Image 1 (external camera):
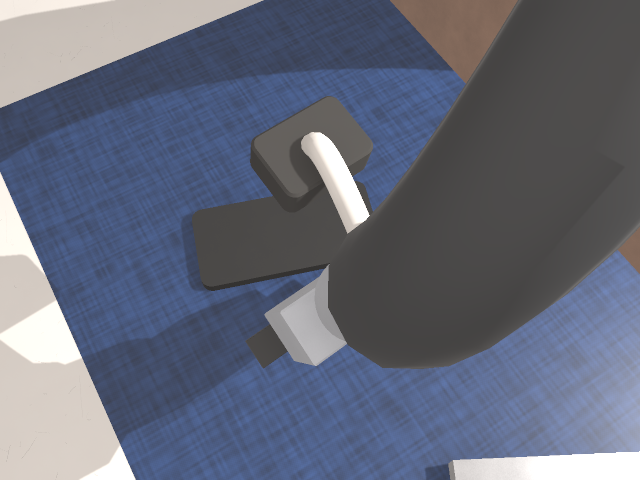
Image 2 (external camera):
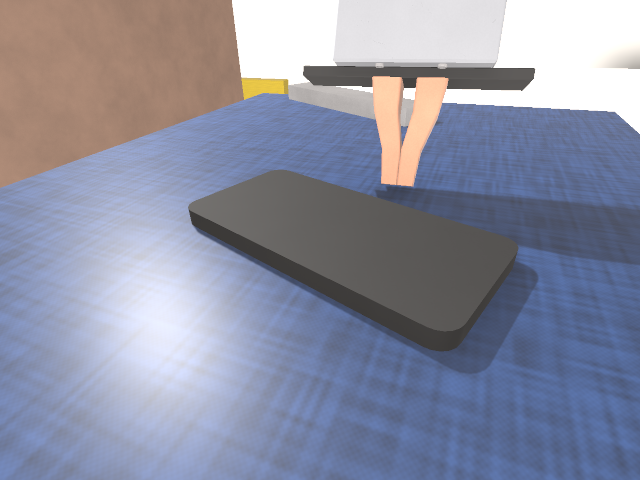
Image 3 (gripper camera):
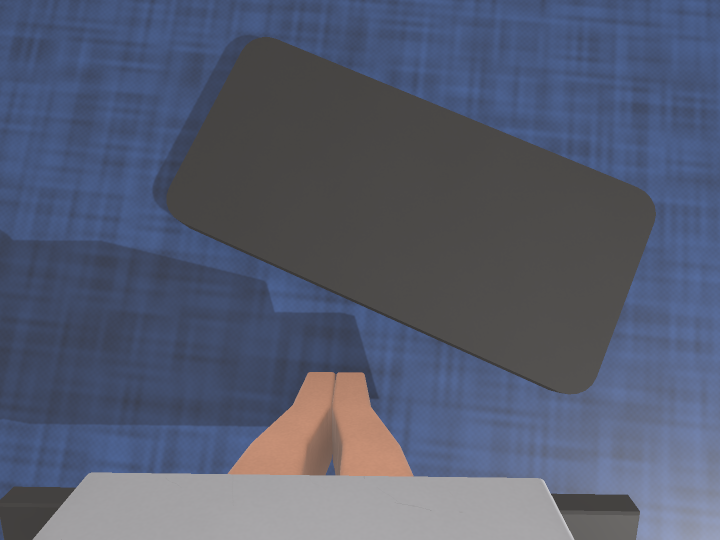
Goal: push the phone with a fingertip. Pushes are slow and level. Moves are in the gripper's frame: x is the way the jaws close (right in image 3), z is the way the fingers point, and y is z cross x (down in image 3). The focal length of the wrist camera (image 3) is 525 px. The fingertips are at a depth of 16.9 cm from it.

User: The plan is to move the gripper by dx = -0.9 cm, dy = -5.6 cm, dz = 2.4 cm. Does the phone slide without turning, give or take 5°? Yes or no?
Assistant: No

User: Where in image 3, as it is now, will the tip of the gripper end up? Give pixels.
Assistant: (314, 215)
